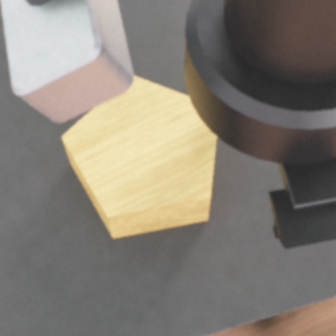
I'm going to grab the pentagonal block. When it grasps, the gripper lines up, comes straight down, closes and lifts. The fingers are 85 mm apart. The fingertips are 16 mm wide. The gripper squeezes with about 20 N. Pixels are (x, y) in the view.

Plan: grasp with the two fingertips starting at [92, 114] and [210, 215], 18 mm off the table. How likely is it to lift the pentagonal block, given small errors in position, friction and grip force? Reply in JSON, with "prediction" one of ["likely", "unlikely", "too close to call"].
{"prediction": "likely"}
